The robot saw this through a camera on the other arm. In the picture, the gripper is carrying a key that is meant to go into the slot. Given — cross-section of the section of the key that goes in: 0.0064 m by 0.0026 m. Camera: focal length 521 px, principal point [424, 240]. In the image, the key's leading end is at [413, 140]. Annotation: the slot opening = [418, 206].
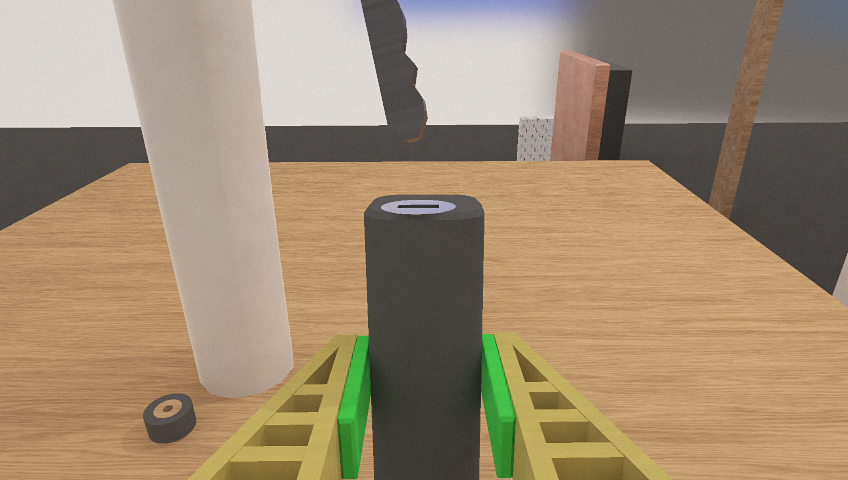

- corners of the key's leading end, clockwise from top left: [405, 140], [417, 137], [420, 140], [408, 142]
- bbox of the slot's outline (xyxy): [397, 204, 438, 208]
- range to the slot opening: 8.6 cm
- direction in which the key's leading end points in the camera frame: [0.21, 0.98, 0.01]
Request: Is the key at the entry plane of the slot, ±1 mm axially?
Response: no
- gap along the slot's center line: 11.0 mm
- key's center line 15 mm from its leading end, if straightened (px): [411, 37]
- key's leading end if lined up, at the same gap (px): [417, 139]
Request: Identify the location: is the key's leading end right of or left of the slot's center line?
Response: left
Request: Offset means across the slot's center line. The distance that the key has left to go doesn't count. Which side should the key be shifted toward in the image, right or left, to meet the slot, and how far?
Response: Right, 0.7 mm
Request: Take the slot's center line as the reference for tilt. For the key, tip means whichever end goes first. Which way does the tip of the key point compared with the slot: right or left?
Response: Right
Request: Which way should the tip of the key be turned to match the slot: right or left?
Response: Left
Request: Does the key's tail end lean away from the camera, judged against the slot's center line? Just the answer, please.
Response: yes
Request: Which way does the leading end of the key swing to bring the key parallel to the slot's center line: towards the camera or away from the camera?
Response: away
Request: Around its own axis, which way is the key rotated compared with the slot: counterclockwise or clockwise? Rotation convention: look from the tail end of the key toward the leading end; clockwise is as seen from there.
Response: clockwise
